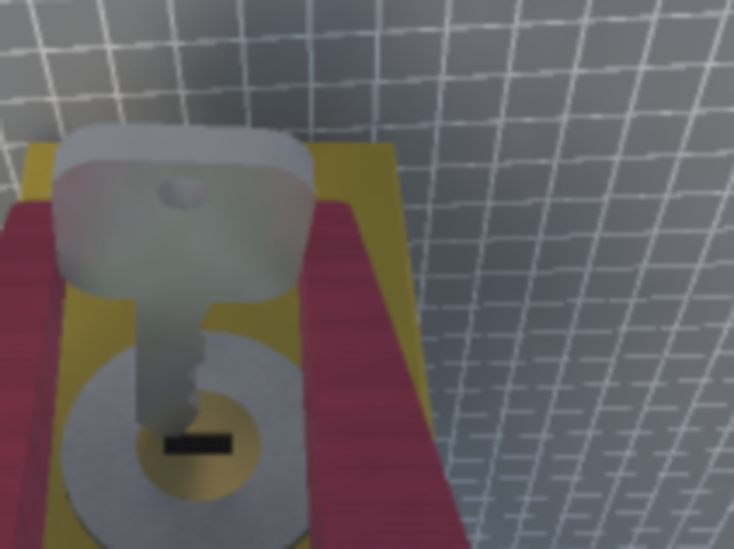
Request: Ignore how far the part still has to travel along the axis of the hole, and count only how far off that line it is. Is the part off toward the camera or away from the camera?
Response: away from the camera

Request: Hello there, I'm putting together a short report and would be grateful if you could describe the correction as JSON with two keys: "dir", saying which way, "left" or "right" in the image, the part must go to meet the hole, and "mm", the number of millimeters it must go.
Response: {"dir": "right", "mm": 3}

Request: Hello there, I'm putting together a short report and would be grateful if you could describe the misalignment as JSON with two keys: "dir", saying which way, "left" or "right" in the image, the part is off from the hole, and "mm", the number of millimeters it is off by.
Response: {"dir": "left", "mm": 3}

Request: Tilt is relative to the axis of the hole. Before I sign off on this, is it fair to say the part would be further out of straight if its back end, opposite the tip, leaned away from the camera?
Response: No

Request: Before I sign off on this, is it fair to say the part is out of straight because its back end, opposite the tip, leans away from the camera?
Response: No

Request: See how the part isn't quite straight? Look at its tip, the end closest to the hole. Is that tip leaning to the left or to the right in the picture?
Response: Left
